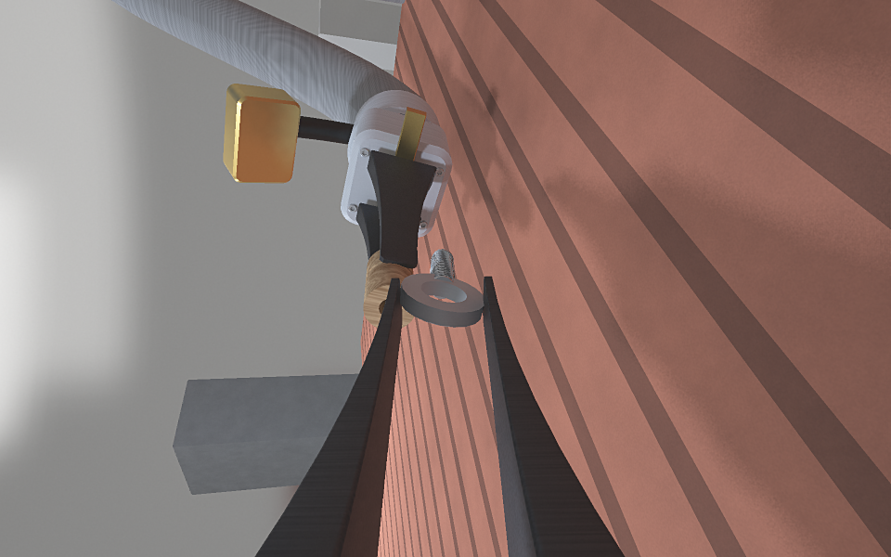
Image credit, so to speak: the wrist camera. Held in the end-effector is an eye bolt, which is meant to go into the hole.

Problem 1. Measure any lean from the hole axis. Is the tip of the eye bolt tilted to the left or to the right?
The tip is tilted to the right.
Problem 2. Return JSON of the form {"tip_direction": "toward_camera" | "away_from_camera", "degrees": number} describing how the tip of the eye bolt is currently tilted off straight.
{"tip_direction": "away_from_camera", "degrees": 6}
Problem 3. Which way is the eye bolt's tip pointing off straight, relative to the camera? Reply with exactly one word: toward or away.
away
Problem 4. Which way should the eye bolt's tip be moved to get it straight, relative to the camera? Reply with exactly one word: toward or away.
toward
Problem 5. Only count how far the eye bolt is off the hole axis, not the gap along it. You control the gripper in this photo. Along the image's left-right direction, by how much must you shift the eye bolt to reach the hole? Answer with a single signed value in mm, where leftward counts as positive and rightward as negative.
+20 mm
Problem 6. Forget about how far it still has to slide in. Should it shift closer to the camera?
No
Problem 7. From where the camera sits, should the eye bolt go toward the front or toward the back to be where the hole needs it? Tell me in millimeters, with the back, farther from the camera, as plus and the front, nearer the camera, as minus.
+18 mm
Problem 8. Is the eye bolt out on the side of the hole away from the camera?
No
